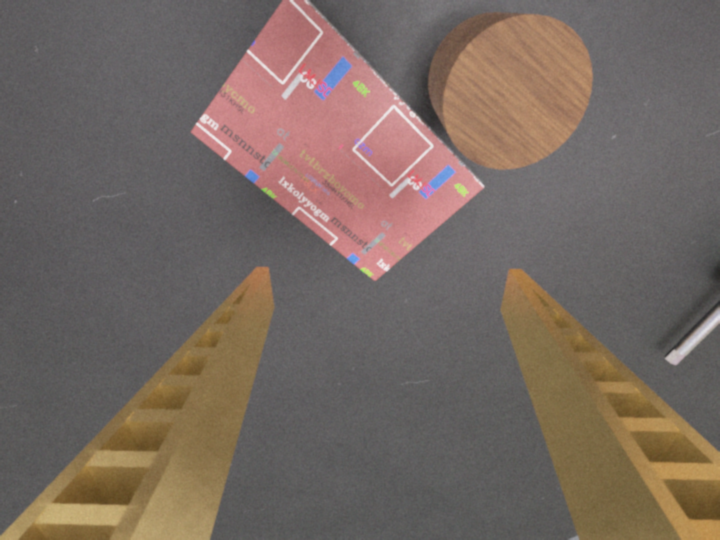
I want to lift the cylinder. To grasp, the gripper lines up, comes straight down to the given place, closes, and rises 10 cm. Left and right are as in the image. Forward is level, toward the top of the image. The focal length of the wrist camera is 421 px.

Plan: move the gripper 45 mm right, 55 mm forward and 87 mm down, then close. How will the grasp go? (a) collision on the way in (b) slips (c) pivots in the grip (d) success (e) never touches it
d

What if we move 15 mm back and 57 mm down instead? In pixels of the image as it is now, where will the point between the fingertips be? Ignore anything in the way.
[382, 245]

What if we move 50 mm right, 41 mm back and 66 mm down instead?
[479, 282]

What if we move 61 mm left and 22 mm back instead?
[217, 336]

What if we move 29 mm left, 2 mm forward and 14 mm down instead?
[306, 261]
